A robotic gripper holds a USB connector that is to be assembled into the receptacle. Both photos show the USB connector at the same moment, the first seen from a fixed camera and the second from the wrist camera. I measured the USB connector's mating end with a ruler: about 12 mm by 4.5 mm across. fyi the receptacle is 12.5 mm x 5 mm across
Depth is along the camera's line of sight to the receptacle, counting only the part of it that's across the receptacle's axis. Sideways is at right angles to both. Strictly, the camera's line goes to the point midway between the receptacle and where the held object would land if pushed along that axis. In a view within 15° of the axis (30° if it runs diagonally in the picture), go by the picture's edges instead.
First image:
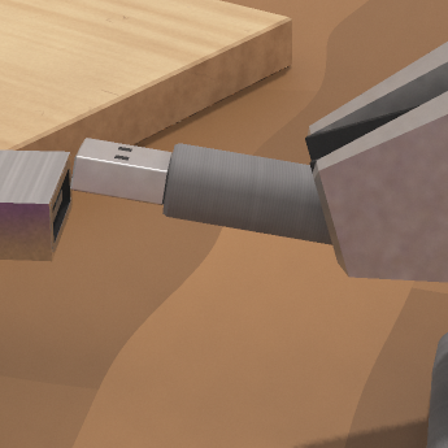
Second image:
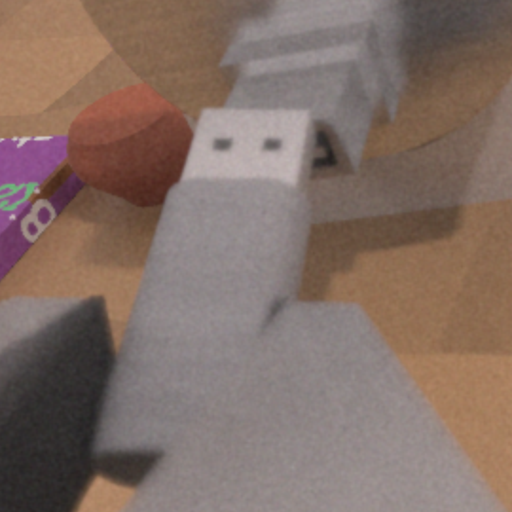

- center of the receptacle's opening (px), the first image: (61, 204)
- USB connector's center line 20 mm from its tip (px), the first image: (229, 188)
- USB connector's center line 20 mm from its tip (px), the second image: (226, 263)
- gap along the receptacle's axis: 2.4 mm
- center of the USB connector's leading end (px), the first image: (77, 162)
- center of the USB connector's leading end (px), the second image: (260, 123)

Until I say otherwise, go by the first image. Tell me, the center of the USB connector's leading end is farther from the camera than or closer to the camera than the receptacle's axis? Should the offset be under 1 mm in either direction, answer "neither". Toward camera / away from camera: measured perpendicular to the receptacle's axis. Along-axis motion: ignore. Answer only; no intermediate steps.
closer

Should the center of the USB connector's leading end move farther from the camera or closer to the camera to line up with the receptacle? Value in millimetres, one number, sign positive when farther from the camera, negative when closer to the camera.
2.4
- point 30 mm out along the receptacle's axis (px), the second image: (206, 342)
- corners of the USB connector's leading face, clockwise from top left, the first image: (85, 137), (79, 169), (69, 190), (75, 155)

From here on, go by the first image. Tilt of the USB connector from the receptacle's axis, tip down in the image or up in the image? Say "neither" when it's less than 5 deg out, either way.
up

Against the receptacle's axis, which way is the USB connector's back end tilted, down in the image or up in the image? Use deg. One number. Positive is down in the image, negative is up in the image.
8
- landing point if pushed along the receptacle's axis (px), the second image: (265, 111)
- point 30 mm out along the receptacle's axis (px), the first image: (291, 211)
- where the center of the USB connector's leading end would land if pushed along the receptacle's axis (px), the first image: (59, 162)
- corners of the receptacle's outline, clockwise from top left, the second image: (225, 144), (325, 129), (339, 165), (242, 178)

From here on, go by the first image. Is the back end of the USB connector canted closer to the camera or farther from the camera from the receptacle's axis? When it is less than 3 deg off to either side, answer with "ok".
farther
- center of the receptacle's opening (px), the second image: (282, 154)

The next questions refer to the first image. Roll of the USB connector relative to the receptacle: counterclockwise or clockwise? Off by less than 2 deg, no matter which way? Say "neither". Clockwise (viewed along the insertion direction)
clockwise

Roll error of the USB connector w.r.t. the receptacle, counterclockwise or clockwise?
clockwise
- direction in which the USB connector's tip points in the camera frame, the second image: [0.02, -0.79, 0.61]

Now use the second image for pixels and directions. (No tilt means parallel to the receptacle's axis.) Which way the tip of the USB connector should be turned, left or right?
It should be turned to the right.
